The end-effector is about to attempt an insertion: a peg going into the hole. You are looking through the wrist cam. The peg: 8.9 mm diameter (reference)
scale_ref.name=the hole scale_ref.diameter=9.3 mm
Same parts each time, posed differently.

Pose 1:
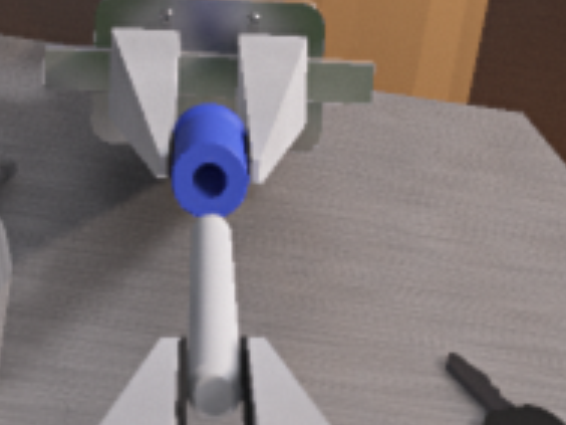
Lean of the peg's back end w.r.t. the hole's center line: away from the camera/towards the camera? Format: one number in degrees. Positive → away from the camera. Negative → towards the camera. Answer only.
0

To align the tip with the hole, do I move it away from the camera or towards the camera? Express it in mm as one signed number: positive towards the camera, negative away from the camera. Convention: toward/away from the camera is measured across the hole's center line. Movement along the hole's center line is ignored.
0.0

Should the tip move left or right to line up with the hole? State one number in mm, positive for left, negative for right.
0.0

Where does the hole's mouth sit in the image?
[209, 180]

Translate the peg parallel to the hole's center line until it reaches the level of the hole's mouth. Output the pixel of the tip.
[209, 180]

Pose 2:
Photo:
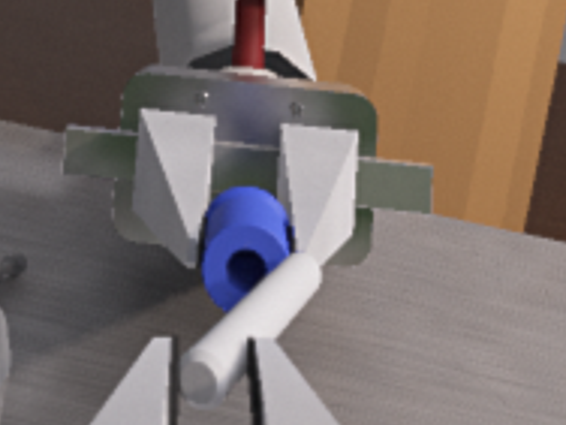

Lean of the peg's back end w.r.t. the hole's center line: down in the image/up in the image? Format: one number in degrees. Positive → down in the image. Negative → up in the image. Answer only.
0

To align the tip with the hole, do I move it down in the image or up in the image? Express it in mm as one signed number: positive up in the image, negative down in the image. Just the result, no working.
-0.3

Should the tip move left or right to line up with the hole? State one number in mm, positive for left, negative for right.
12.4

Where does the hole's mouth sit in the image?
[246, 270]

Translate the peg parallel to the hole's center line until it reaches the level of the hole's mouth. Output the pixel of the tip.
[301, 270]

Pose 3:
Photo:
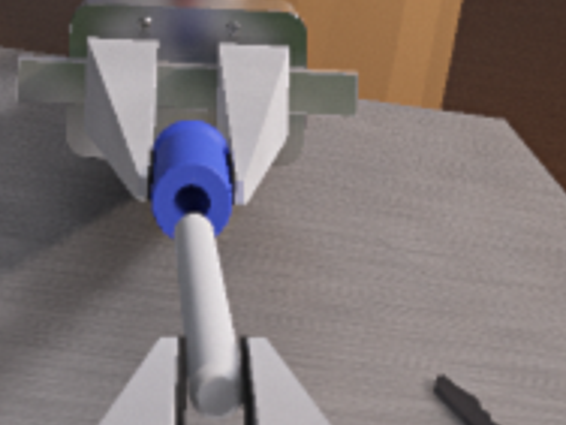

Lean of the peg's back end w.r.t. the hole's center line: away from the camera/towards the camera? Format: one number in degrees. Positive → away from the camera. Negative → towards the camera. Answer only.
0

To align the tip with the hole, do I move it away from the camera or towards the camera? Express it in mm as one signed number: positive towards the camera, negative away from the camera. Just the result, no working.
-1.7

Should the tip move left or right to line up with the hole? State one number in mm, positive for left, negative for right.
0.0

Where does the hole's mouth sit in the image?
[191, 203]

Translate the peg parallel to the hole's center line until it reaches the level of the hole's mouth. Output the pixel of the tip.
[191, 196]

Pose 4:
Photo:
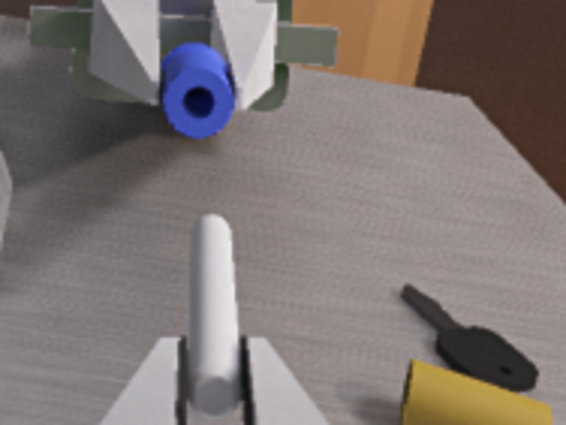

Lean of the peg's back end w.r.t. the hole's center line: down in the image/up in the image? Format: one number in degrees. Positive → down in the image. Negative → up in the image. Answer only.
2

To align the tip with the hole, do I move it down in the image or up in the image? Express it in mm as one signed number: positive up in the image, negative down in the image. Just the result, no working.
16.0

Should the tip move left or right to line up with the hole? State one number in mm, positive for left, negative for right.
-0.5

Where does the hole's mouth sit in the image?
[198, 102]

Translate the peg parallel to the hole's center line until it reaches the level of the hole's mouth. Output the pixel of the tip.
[197, 159]
